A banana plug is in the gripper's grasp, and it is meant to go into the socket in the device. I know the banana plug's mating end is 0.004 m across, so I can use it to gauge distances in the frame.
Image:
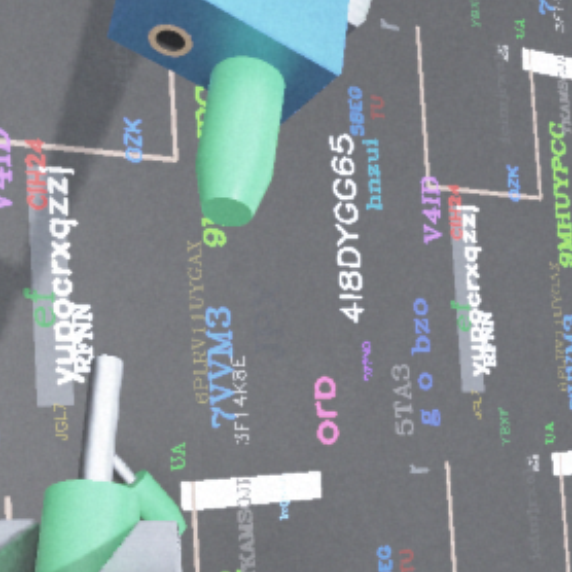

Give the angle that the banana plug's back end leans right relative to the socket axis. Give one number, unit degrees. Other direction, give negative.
5
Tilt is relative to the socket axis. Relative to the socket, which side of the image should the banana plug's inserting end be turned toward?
Right
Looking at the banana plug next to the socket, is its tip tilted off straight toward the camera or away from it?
Its tip is tilted off away from the camera.
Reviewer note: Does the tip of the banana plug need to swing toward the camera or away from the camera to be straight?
The tip needs to swing 3° toward the camera.
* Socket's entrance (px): [170, 40]
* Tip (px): [107, 358]
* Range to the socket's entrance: 16.2 cm
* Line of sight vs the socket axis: 49 deg
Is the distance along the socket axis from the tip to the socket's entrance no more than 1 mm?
No
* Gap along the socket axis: 50.0 mm
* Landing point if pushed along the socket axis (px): [170, 45]
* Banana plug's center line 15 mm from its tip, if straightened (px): [84, 473]
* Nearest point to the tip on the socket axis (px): [106, 355]
